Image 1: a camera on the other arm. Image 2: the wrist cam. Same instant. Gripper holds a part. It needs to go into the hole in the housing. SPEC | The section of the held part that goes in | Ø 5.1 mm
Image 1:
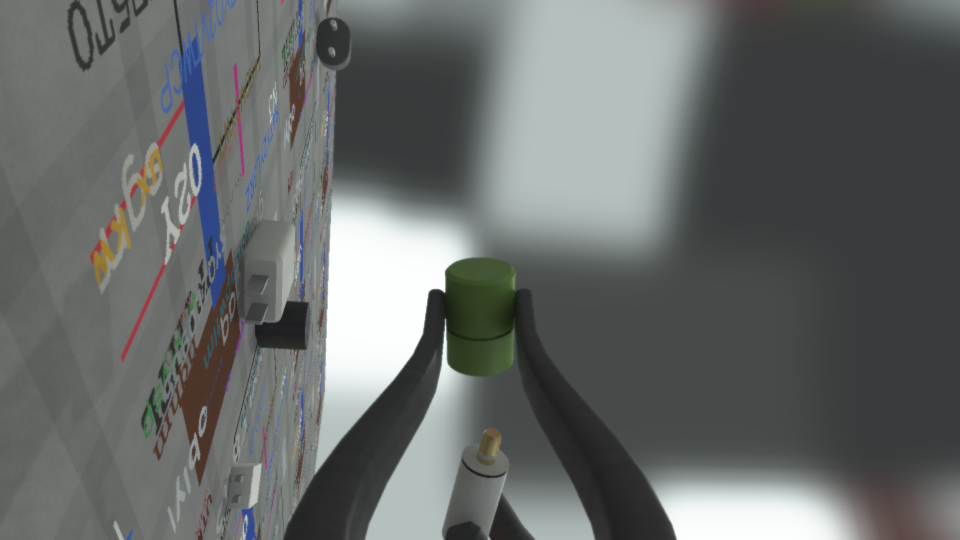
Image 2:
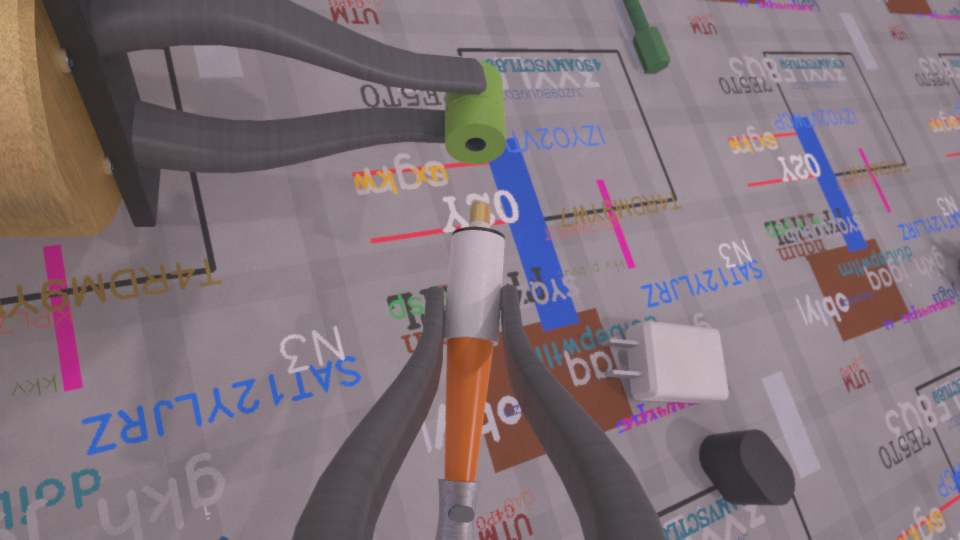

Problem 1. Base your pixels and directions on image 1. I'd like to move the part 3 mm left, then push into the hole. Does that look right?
No. Tilt the part's tail end 13.0° right and 2.4° away from the camera, pivoting on its tip. Then make that move, and slide it straight in.
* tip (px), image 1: [493, 432]
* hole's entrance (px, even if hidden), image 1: [480, 358]
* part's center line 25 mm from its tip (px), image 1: [471, 508]
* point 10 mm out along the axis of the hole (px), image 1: [480, 393]
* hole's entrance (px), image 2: [475, 144]
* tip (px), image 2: [480, 204]
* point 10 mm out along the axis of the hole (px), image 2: [476, 174]
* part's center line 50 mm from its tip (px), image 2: [464, 411]
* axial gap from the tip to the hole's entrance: 22 mm
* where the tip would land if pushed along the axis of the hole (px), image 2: [478, 136]
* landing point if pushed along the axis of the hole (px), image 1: [493, 358]
